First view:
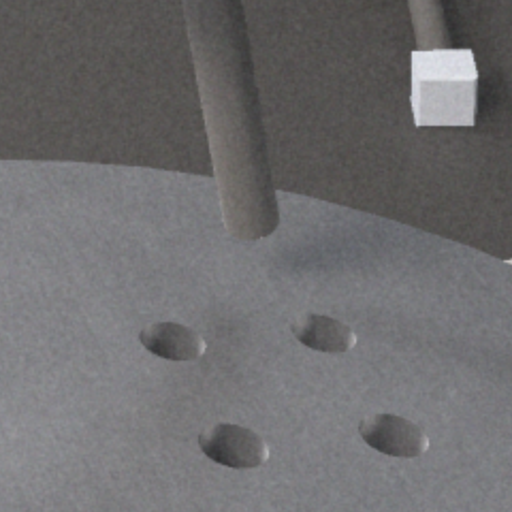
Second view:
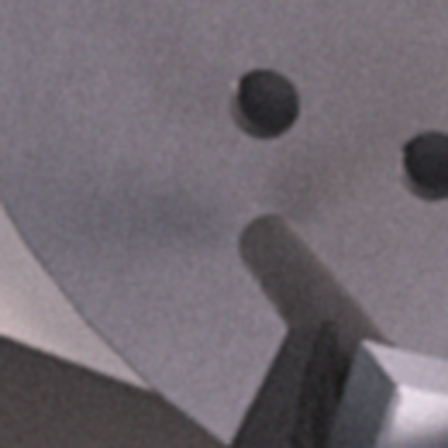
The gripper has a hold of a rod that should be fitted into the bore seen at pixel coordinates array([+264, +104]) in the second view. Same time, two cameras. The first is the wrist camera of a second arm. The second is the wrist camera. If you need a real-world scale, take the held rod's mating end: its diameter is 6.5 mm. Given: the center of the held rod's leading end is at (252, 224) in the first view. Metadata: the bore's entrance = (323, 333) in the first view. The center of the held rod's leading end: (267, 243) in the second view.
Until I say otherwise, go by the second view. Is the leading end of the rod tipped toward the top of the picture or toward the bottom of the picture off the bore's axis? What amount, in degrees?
up, 2 degrees
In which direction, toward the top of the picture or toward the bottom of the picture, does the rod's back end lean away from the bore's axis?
down
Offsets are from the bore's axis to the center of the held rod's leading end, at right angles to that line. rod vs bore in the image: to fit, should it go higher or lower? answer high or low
high
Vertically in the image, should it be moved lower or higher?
Higher
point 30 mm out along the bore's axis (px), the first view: (373, 101)
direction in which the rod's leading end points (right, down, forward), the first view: [0.21, 0.84, 0.51]
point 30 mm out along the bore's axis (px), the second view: (209, 170)
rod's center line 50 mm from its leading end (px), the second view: (413, 433)
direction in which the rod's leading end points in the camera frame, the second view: [-0.36, -0.26, 0.90]
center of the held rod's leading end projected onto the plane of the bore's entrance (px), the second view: (278, 224)
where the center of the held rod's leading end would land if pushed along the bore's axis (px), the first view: (241, 278)
